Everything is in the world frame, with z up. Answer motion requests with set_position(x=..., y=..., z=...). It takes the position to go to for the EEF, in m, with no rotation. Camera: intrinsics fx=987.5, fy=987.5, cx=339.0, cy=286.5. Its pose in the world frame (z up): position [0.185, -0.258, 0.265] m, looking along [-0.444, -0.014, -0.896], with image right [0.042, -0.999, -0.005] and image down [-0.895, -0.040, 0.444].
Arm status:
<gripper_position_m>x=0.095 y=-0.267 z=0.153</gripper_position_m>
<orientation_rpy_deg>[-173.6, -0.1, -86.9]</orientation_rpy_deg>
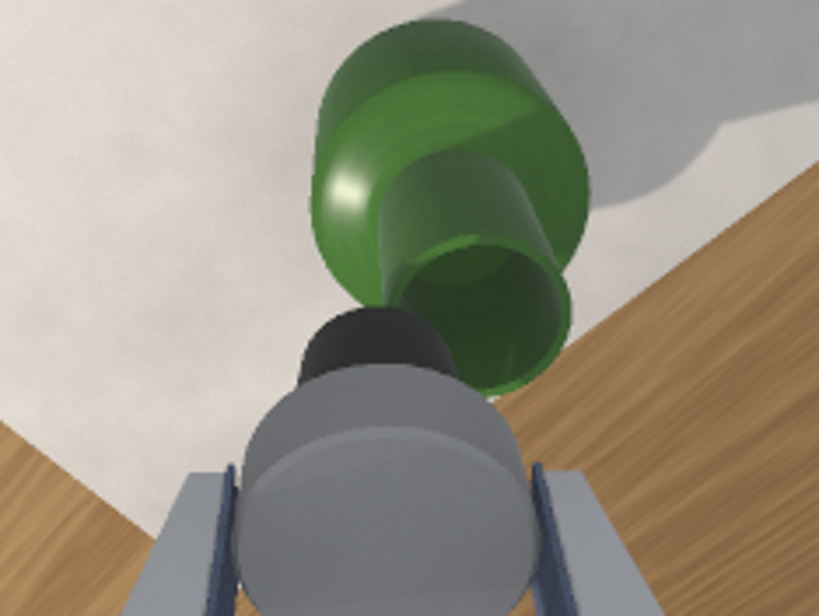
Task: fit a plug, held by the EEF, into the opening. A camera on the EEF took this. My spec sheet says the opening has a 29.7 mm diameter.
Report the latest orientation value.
[-173.6, -0.1, -86.9]
